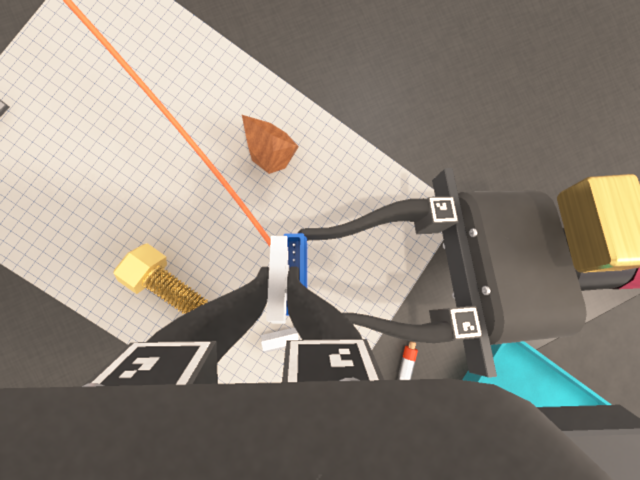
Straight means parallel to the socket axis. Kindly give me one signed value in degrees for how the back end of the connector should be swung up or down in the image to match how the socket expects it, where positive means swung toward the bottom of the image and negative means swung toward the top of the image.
+5°

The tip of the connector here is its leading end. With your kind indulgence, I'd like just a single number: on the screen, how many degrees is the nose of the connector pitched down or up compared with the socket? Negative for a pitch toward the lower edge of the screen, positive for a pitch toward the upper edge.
-5°

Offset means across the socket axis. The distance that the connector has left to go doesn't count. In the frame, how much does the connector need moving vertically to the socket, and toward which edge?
8.1 mm, toward the top edge

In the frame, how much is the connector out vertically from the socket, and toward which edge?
8.1 mm, toward the bottom edge

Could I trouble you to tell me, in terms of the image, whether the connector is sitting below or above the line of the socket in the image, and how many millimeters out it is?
Below, 8.1 mm

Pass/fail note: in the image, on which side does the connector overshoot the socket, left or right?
Left

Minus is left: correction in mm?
6.4 mm

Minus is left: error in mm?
-6.4 mm
